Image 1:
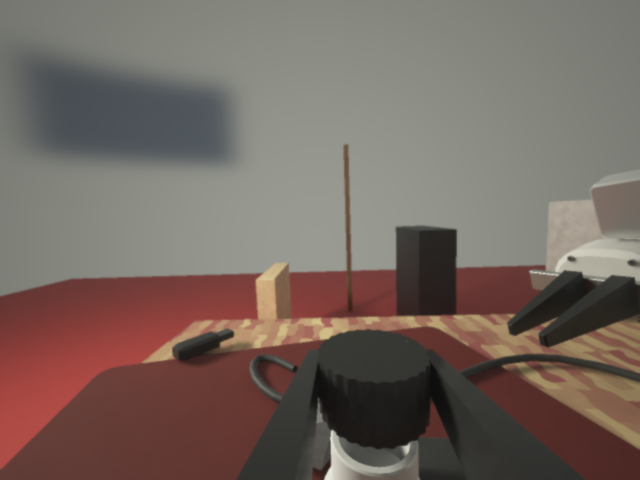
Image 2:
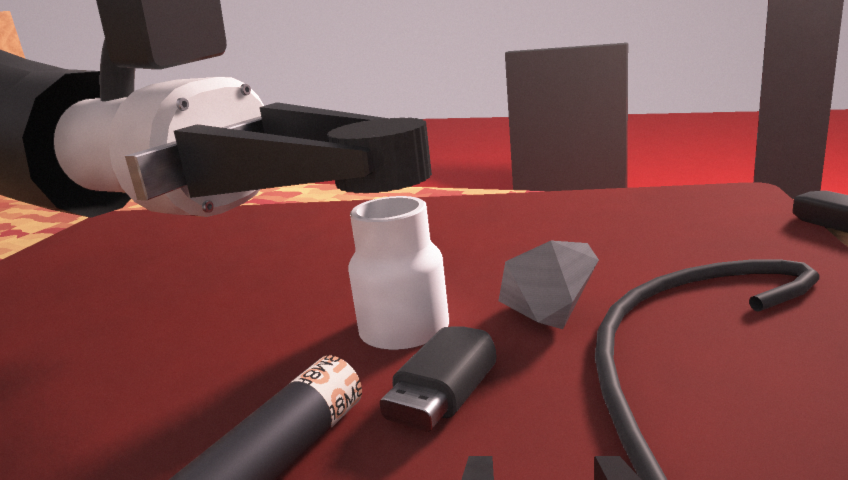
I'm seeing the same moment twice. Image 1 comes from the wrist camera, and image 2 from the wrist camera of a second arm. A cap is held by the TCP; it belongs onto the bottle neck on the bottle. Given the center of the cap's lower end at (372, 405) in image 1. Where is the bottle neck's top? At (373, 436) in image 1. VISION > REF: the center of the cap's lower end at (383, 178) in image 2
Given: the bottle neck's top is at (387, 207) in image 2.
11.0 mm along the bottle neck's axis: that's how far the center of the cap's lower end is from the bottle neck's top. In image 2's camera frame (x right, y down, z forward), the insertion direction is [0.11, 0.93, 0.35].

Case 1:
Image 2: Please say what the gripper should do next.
It's lined up and straight, so push it straight on.
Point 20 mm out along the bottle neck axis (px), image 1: (372, 379)
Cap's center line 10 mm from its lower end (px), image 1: (372, 376)
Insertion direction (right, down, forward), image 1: [0.04, 0.99, 0.11]
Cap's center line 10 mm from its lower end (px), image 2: (380, 152)
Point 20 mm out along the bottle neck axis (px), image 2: (380, 154)
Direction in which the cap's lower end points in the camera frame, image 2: [0.11, 0.93, 0.35]
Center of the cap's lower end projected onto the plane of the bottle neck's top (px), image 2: (387, 207)
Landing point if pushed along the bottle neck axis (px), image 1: (373, 436)
